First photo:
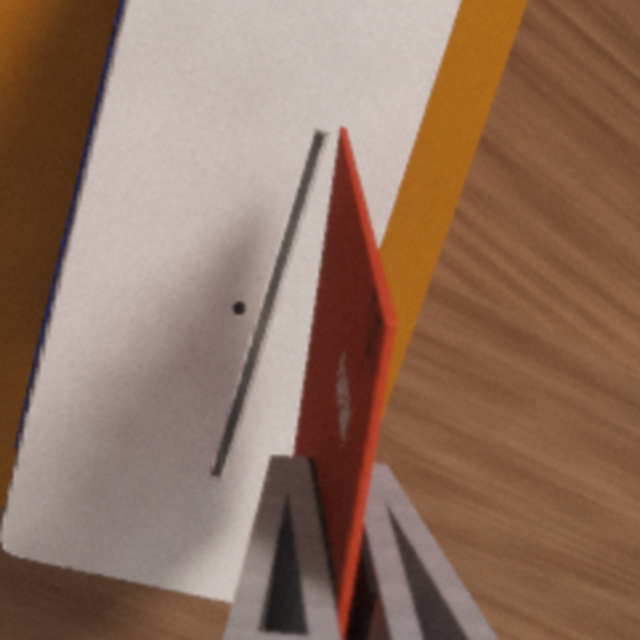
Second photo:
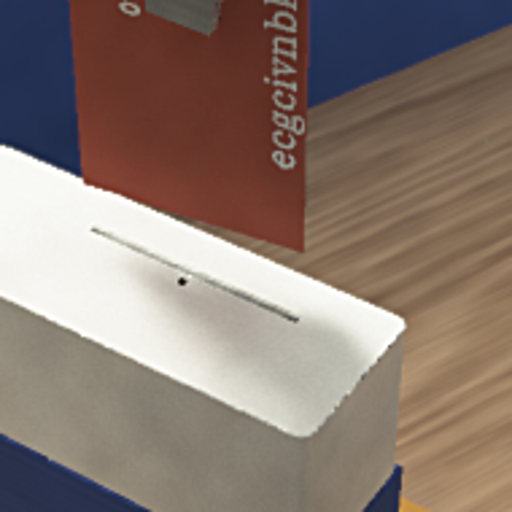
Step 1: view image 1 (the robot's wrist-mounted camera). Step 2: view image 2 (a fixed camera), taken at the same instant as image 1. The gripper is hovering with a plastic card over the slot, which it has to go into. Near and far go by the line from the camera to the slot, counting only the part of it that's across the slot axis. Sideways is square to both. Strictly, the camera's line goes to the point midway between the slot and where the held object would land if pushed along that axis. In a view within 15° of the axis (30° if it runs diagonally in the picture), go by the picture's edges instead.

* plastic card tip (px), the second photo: [191, 217]
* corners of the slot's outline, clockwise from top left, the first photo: [313, 138], [323, 141], [222, 474], [213, 472]
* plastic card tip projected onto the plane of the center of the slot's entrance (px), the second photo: [191, 254]
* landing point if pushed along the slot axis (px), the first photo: [305, 299]
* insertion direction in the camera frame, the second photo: [0.01, 0.84, 0.54]
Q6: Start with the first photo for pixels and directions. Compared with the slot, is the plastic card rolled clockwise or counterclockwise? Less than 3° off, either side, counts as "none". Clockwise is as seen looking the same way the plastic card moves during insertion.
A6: counterclockwise
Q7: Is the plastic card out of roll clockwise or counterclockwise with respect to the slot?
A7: counterclockwise
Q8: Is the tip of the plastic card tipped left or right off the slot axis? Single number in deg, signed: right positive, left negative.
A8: 6
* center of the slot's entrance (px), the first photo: [265, 314]
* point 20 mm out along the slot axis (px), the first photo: [280, 356]
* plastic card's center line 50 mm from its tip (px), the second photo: [186, 49]
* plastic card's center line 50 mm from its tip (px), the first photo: [324, 464]
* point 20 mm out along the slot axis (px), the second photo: [192, 202]
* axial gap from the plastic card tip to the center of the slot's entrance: 10.7 mm
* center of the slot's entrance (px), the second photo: [192, 272]
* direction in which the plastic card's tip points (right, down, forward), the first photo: [0.06, -0.38, 0.92]
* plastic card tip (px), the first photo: [315, 320]
